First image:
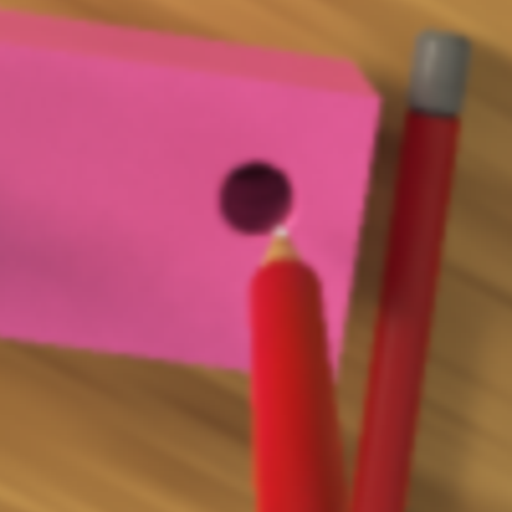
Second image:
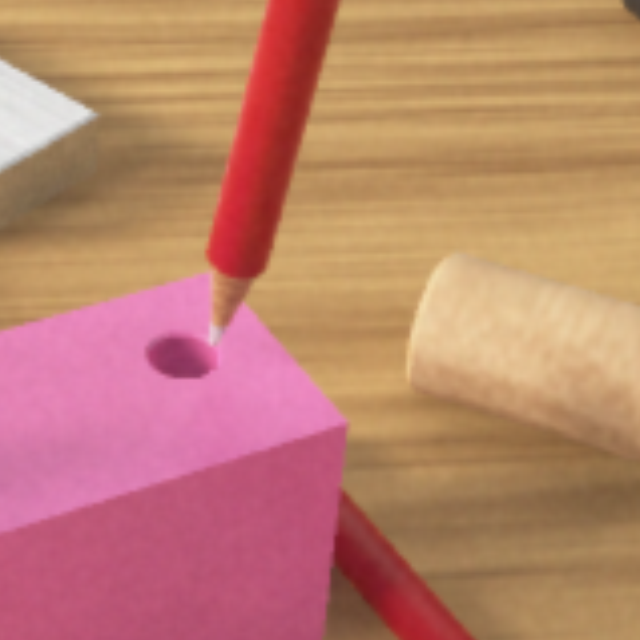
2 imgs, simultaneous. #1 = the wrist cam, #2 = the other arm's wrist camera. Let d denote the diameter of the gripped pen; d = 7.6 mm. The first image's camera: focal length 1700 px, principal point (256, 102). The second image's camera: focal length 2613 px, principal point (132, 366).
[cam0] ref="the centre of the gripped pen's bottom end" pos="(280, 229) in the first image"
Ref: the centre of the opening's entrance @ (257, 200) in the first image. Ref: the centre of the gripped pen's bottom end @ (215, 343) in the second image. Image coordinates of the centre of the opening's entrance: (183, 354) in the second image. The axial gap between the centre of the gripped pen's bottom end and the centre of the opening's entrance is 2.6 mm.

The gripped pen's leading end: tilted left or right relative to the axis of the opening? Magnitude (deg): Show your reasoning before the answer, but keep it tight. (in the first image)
Leading end at (280, 229)
50 mm back along its center line: (299, 469)
If it were straight, that would be at (306, 356)
The difference has a component of 5.4 px left
At about 12.12 px/mm, that's 5.4 / 12.12 = 0.4 mm
Its back end leans asin(0.4 / 50) = 0° that way
Answer: 0 degrees
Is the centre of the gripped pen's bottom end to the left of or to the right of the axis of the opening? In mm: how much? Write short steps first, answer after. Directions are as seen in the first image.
Leading end at (280, 229), opening at (257, 200)
Gap along the axis ≈ 2.6 mm
Pushed straight in, it lands at (279, 225)
Its miss has a component of 22.3 px right
Scale that way ≈ 8.91 px/mm
Offset = 22.3 / 8.91 = 2.5 mm
Answer: 2.5 mm right
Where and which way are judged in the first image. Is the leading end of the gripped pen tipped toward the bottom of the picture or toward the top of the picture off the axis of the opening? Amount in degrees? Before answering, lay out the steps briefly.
Leading end at (280, 229)
50 mm back along its center line: (299, 469)
If it were straight, that would be at (306, 356)
The difference has a component of 117.2 px toward the bottom of the picture
At about 11.74 px/mm, that's 117.2 / 11.74 = 10.0 mm
Its back end leans asin(10.0 / 50) = 12° that way, so its leading end points toward the top of the picture
Answer: 12 degrees up
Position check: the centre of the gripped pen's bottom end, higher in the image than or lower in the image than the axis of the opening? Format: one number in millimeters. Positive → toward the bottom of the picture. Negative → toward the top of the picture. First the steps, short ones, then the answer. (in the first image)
Leading end at (280, 229), opening at (257, 200)
Gap along the axis ≈ 2.6 mm
Pushed straight in, it lands at (279, 225)
Its miss has a component of 24.8 px toward the bottom of the picture
Scale that way ≈ 8.76 px/mm
Offset = 24.8 / 8.76 = 2.8 mm
Answer: +2.8
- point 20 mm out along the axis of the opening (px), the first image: (263, 238)
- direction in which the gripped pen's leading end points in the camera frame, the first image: [-0.02, -0.33, 0.94]
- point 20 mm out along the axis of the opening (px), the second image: (192, 222)
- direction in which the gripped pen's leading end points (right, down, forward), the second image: [-0.15, 0.65, 0.75]
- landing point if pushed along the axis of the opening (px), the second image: (213, 359)
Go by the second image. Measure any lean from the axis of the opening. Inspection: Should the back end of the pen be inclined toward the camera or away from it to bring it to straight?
The back end should be inclined 9° away from the camera.
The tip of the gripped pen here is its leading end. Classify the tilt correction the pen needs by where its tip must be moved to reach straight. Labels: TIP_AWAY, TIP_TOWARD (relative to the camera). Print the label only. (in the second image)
TIP_TOWARD
